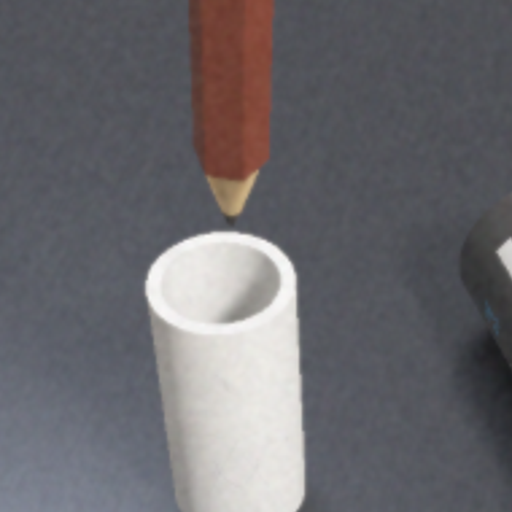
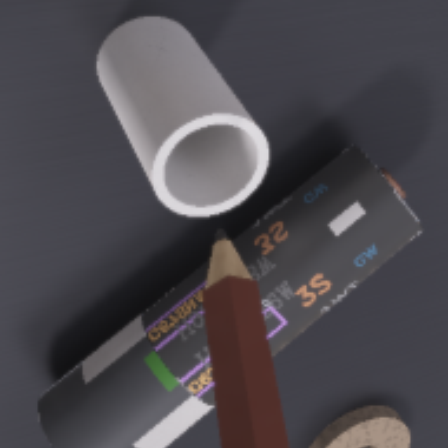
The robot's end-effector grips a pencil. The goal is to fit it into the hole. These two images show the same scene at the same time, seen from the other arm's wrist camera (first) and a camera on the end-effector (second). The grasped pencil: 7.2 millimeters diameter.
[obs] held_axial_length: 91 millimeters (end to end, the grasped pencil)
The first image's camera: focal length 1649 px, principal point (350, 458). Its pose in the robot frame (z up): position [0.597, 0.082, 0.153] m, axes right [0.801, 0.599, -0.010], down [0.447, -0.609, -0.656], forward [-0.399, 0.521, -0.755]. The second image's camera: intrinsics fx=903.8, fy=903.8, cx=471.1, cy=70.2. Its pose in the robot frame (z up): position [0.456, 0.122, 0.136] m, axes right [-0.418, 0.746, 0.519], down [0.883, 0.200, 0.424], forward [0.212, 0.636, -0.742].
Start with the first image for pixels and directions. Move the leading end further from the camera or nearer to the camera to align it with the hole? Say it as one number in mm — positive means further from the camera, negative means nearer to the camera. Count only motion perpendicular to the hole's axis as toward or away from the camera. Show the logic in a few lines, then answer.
The first image: leading end at (231, 223), hole at (220, 282)
The second image: leading end at (220, 230), hole at (212, 166)
Let g be the gap along the axis, d the offset away from the first image's camera, and s the offset to the right in the first image
s ≈ 1.6 mm
In the first image it looks 5.8 mm out along the axis: 0.73 g + 0.68 d = 5.8
In the second image it looks -3.2 mm across the axis (right is positive): 1.0 d - 0.05 s = -3.2
Solving: g = 10.9 mm, d = -3.1 mm
So: 3.1
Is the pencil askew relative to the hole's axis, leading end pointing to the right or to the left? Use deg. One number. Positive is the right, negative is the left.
-3
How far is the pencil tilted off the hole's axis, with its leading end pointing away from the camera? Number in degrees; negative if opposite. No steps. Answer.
13
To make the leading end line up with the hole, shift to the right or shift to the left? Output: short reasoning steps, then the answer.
Leading end at (231, 223), hole at (220, 282)
Gap along the axis ≈ 10.8 mm
Pushed straight in, it lands at (237, 301)
Its miss has a component of 15.1 px to the right
Scale that way ≈ 9.52 px/mm
Offset = 15.1 / 9.52 = 1.6 mm
So: Left
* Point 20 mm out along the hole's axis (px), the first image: (206, 129)
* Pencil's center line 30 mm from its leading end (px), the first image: (230, 9)
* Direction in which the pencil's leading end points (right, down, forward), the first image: [-0.06, 0.47, 0.88]
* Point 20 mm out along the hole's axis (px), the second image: (264, 251)
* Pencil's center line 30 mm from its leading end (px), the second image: (253, 438)
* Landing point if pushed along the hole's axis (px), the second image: (195, 186)
